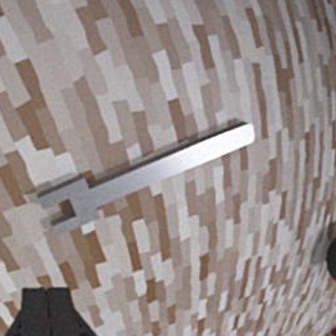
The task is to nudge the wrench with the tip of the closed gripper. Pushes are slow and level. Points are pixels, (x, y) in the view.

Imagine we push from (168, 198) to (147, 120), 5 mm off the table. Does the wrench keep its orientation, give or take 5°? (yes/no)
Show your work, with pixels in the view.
In the view, it goes mostly up.
The center of mass is at (150, 171).
The push's line passes right of the center of mass.
Pushing up, right of the center of mass, turns it counterclockwise.
Answer: no
